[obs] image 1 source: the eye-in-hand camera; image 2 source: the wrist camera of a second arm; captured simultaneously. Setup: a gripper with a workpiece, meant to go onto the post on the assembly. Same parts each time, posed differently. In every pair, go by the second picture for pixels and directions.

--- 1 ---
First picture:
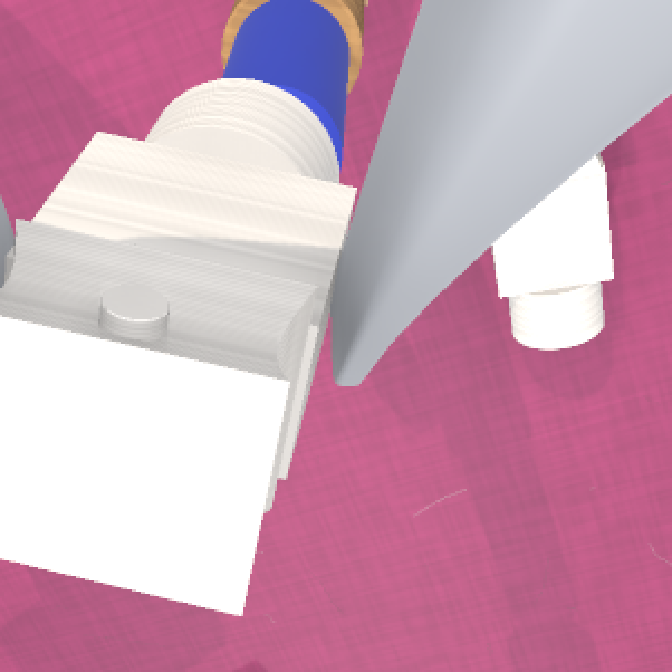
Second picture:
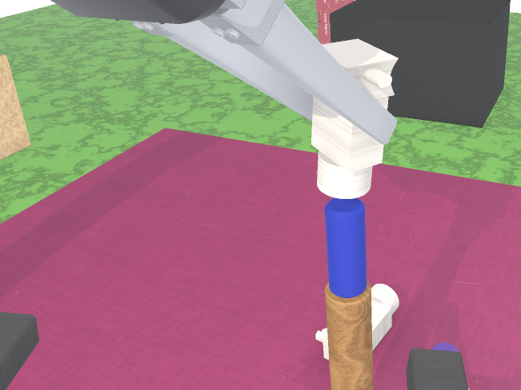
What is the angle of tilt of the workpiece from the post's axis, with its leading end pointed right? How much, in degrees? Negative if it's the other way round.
-5
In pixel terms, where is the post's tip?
(344, 203)

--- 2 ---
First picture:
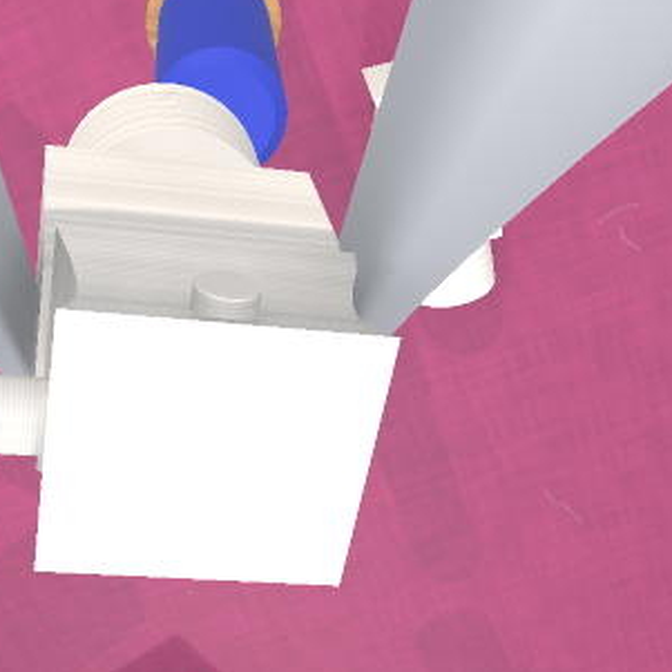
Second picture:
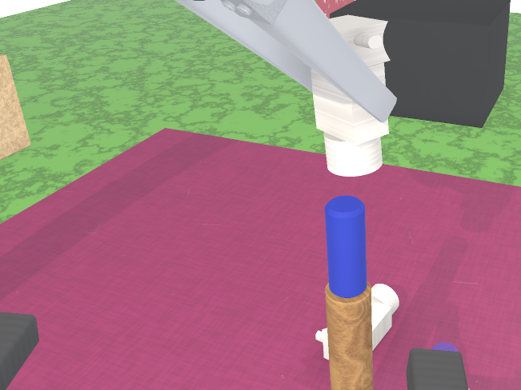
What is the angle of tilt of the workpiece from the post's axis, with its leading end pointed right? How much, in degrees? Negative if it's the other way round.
3
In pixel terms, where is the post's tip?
(344, 203)

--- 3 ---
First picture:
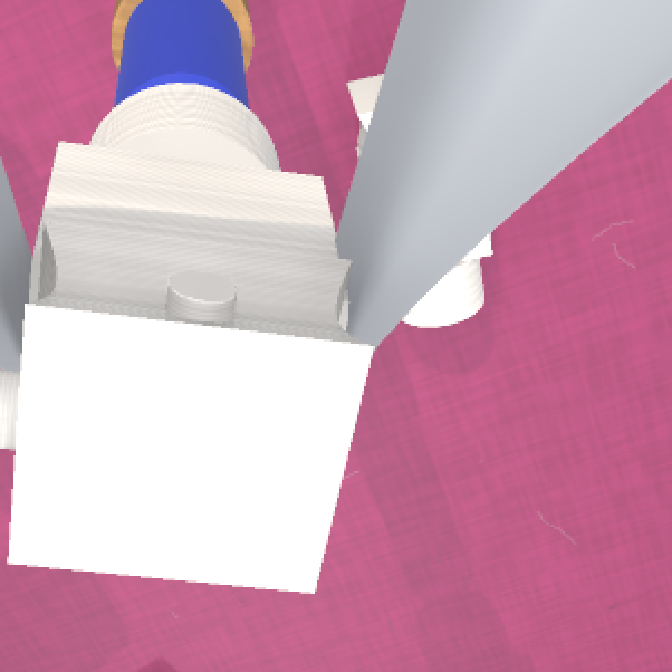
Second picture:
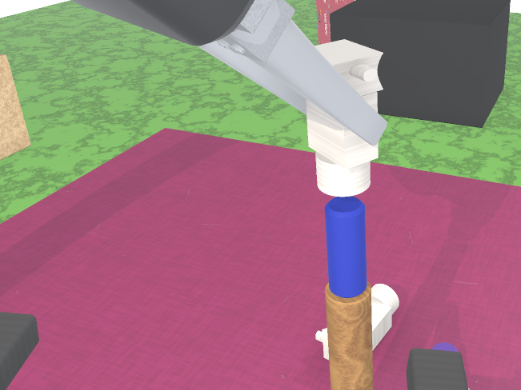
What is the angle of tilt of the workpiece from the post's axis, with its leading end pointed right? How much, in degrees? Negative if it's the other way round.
0
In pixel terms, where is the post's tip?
(344, 203)

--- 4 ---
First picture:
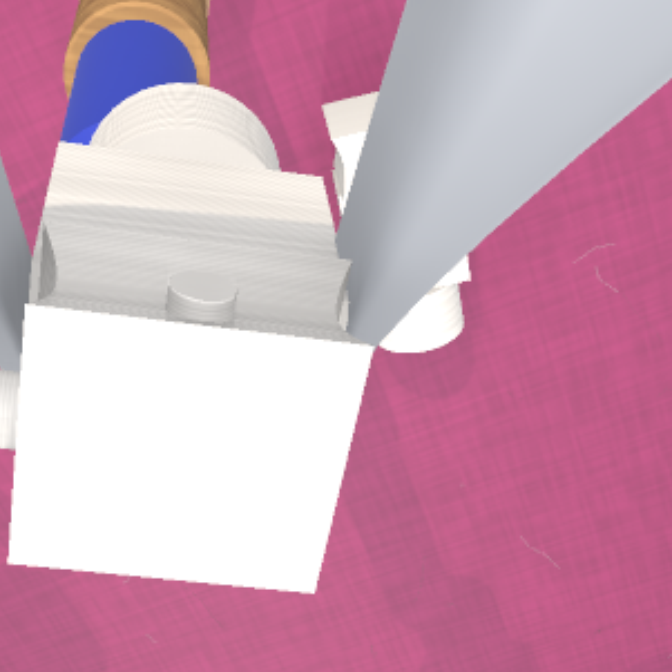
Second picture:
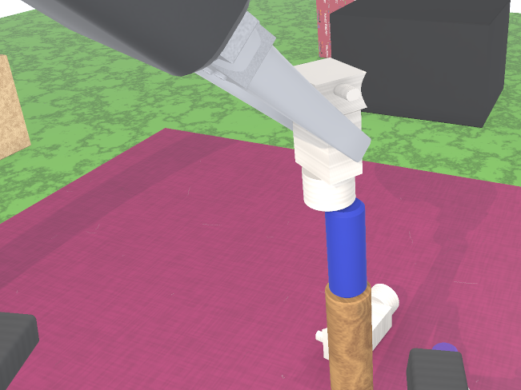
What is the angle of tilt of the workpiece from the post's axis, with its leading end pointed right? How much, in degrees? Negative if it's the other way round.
0
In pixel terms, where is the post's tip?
(344, 203)

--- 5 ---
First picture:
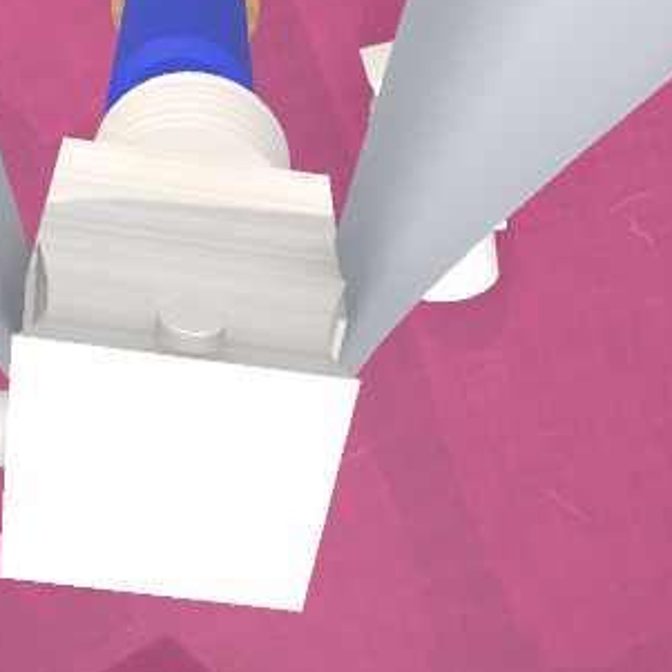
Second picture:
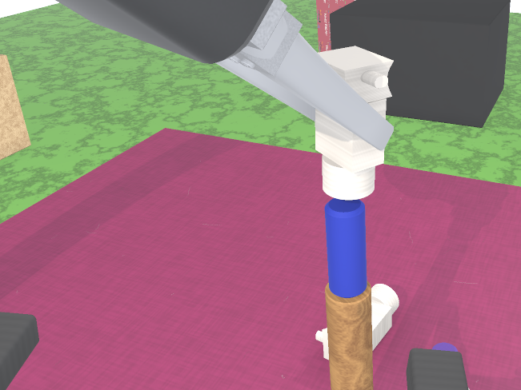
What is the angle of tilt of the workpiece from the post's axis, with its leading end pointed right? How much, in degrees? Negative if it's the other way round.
-3
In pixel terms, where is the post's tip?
(344, 203)
